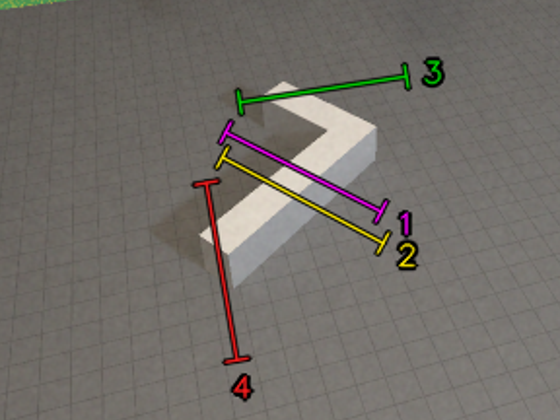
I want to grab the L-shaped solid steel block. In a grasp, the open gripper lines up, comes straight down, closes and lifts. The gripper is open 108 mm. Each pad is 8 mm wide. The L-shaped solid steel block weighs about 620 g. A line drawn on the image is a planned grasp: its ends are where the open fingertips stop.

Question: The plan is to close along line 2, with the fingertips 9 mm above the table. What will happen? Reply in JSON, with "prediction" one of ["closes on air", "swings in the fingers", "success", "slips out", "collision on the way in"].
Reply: {"prediction": "success"}
